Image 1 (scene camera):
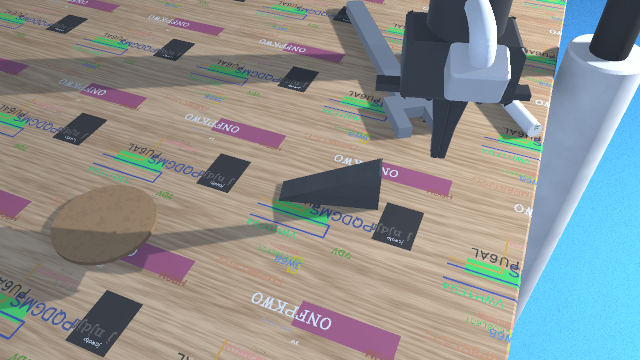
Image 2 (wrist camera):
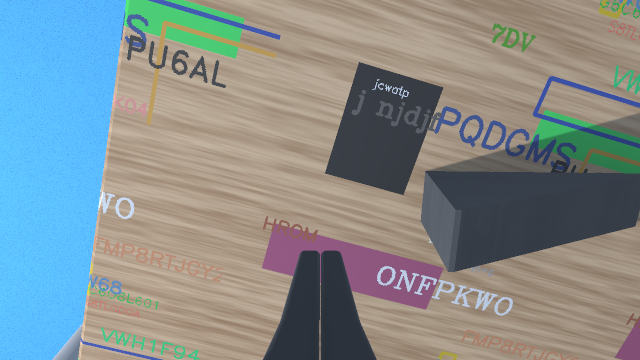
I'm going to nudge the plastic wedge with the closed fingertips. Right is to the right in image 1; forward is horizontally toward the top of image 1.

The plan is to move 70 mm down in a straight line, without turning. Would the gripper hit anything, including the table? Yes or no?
Yes
